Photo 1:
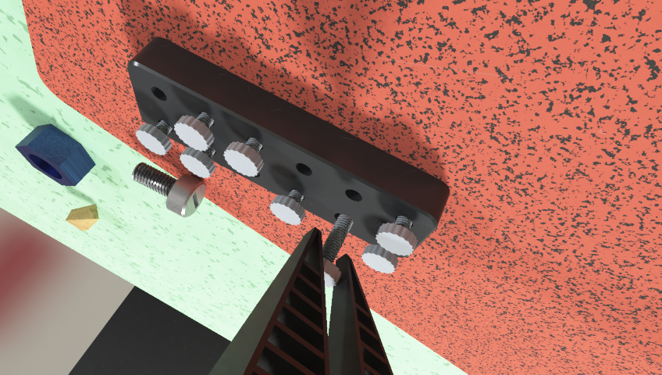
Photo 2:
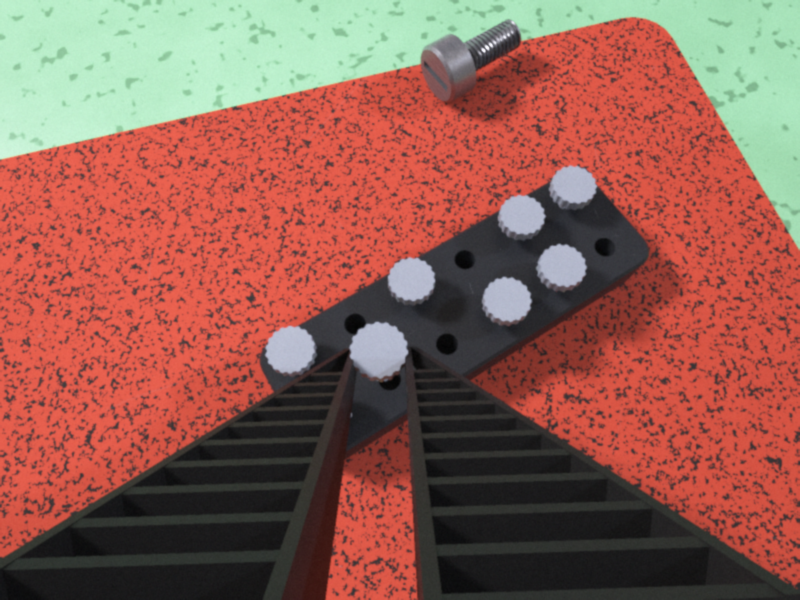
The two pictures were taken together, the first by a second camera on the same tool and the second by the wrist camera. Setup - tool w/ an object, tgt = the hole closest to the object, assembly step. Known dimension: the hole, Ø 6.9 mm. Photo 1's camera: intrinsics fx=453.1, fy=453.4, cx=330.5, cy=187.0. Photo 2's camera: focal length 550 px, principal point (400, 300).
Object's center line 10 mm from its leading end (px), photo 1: (334, 241)
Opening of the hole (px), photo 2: (389, 379)
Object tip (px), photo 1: (346, 219)
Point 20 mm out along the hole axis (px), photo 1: (330, 239)
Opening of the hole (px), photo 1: (353, 195)
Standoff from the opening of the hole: 9.7 mm
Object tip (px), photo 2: (382, 372)
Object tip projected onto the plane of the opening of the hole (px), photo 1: (356, 198)
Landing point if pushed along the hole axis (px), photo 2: (383, 379)
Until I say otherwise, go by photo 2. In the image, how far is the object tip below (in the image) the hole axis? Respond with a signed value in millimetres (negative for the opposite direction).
0.0
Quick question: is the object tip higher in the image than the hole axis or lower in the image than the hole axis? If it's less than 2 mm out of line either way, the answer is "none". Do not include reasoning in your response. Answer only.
none
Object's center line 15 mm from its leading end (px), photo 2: (380, 358)
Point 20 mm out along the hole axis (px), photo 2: (387, 363)
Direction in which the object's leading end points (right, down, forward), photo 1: [0.43, -0.75, 0.50]
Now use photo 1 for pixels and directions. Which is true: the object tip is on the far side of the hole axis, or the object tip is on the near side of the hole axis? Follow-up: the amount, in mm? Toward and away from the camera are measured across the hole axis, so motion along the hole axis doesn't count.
1.0 mm to the far side
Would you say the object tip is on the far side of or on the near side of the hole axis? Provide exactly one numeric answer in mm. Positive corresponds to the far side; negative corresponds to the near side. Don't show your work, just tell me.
1.0
